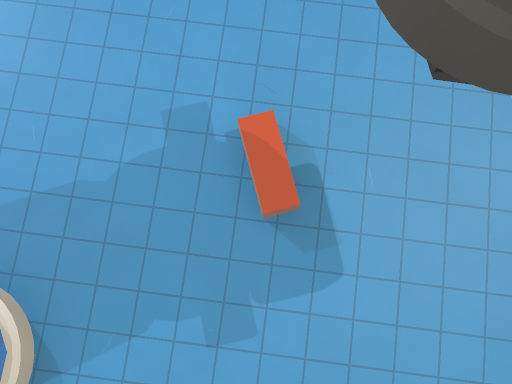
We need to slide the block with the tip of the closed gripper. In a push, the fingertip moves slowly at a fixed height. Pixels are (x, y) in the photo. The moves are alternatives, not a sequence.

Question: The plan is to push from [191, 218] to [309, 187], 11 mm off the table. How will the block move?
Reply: It slides, and turns counterclockwise by about 50° (seen from above).

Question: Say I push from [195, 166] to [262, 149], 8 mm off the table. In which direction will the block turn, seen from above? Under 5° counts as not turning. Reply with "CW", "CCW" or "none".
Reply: CW

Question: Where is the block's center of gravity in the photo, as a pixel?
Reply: [268, 164]

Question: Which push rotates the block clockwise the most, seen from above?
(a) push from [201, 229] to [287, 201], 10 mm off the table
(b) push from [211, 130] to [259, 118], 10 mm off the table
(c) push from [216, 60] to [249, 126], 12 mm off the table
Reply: (b)

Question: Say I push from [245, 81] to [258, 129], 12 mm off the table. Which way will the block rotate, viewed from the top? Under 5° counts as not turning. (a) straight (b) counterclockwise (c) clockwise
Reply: a

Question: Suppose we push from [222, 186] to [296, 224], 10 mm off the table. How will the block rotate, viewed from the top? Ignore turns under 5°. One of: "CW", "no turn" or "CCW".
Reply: CCW

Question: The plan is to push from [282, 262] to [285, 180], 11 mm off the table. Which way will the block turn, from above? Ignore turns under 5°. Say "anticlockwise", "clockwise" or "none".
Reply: anticlockwise

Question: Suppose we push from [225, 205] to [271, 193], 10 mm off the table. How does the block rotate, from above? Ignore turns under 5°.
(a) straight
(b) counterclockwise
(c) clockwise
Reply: b

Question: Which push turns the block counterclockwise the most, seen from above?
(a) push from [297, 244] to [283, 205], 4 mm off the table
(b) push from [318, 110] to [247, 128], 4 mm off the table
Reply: (b)

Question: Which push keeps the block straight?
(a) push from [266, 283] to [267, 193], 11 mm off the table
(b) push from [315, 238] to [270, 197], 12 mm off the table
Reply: (a)

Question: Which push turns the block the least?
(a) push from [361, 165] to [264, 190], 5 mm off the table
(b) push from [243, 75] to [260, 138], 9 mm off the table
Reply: (b)
